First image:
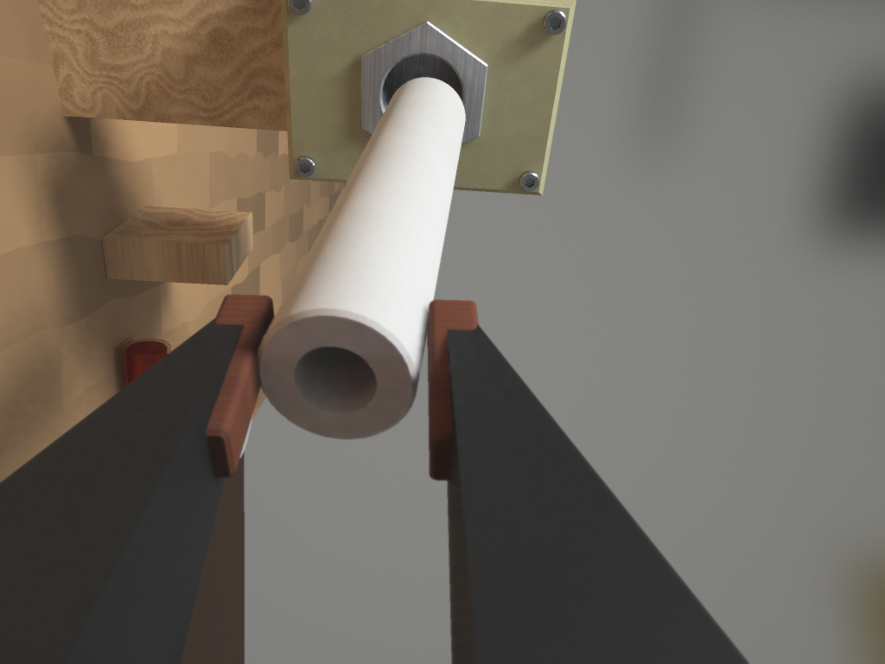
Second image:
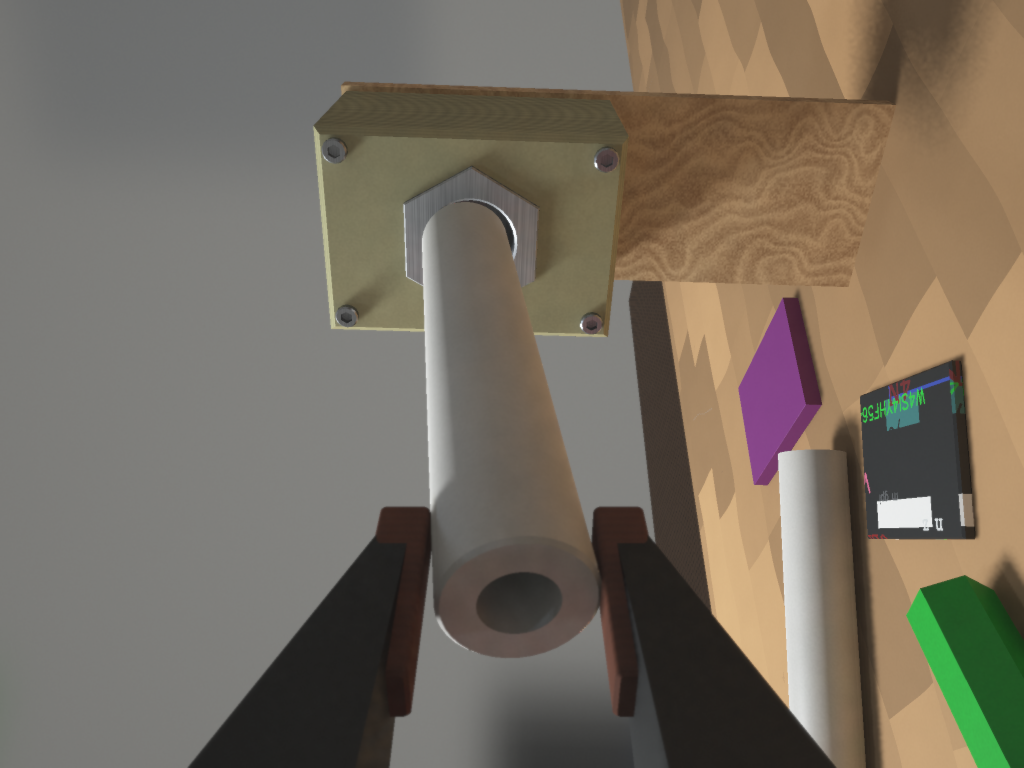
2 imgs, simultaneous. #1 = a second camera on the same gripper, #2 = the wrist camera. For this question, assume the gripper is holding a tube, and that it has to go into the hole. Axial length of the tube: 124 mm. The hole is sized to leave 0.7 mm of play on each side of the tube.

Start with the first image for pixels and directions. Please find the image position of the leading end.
[426, 117]
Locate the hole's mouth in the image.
[422, 97]
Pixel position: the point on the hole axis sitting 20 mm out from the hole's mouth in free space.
[422, 120]
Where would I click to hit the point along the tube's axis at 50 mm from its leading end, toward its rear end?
[404, 181]
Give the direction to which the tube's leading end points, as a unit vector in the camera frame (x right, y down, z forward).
[0.08, -0.54, 0.84]
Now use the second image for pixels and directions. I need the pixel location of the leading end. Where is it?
[464, 243]
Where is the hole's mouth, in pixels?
[471, 243]
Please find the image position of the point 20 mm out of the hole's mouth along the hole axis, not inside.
[467, 271]
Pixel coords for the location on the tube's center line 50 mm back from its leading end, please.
[478, 333]
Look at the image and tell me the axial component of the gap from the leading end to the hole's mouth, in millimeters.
8 mm
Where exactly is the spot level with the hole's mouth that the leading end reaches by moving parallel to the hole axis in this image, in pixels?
[466, 232]
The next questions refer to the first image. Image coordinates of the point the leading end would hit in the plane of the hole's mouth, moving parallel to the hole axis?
[426, 108]
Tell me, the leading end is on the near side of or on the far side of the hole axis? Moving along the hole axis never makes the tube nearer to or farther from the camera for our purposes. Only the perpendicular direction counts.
far side
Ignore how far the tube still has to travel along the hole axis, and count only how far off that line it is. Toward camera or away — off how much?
3 mm away from the camera.
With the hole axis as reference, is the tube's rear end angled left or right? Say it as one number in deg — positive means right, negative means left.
-6
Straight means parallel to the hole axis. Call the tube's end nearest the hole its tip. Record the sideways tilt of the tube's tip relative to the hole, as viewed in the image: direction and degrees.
Right, 6°
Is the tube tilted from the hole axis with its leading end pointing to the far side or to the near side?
far side
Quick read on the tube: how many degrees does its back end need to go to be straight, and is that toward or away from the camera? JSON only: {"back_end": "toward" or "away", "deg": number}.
{"back_end": "away", "deg": 2}
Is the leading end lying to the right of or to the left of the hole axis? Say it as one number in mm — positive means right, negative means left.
+1
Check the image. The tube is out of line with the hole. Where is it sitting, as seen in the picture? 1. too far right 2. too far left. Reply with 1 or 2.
1
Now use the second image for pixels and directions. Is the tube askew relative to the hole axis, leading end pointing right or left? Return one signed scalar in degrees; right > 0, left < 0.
-6
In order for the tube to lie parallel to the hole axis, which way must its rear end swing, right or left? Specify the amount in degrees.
left, 6°
